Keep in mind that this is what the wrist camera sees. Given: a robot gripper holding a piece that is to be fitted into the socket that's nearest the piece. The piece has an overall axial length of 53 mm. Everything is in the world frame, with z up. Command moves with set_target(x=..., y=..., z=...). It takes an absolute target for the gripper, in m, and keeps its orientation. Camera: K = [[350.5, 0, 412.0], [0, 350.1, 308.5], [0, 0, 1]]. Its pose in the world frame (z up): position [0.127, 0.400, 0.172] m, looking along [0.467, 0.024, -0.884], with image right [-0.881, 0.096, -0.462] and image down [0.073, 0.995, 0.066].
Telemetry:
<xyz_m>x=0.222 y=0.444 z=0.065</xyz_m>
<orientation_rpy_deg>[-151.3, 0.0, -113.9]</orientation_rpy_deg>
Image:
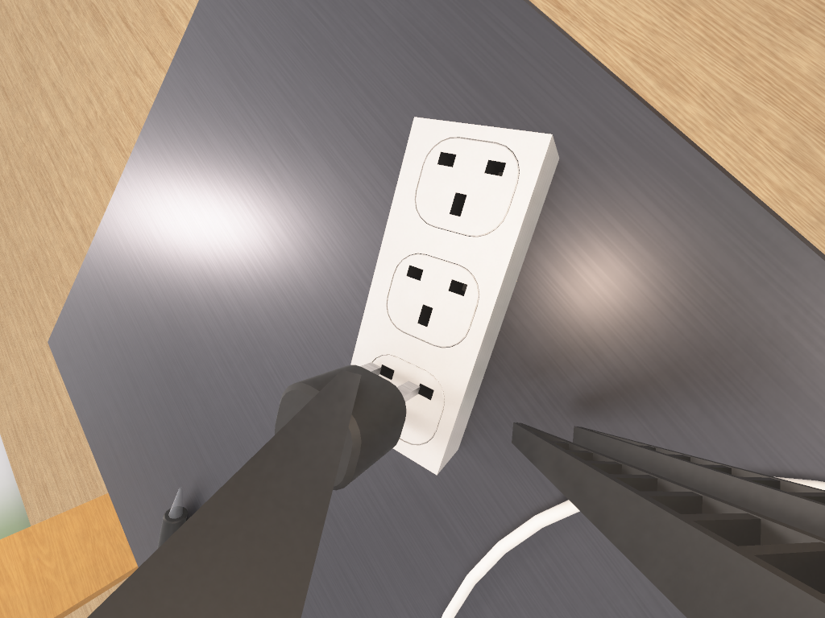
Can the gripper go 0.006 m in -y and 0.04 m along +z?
set_target(x=0.222, y=0.438, z=0.105)

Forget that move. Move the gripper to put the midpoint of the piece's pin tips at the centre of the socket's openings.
set_target(x=0.217, y=0.446, z=0.063)
